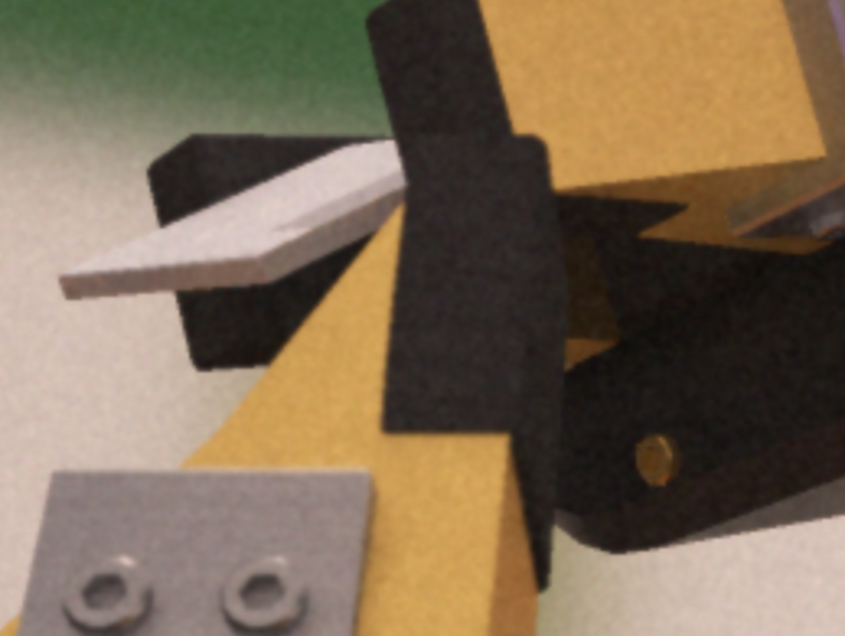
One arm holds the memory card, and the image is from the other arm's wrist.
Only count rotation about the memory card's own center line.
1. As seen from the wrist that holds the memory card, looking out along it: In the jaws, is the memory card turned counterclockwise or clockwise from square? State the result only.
Counterclockwise

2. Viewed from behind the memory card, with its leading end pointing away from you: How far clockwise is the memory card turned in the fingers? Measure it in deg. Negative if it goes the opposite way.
-16
